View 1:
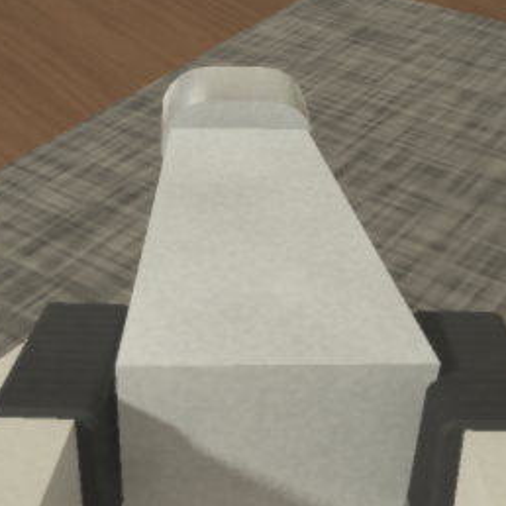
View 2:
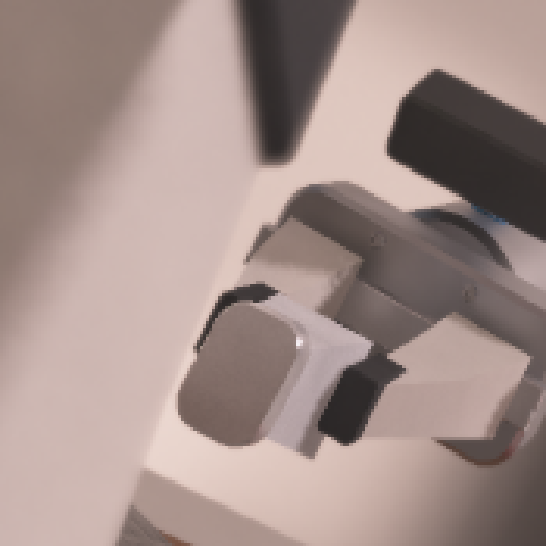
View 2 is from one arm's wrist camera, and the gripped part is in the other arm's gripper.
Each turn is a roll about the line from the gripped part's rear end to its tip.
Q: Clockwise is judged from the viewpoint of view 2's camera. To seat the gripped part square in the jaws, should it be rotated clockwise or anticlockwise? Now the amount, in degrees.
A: 3° clockwise

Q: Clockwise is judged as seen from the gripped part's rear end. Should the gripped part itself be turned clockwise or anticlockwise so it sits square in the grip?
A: anticlockwise

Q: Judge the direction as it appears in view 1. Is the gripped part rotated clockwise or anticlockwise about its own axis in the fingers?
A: clockwise
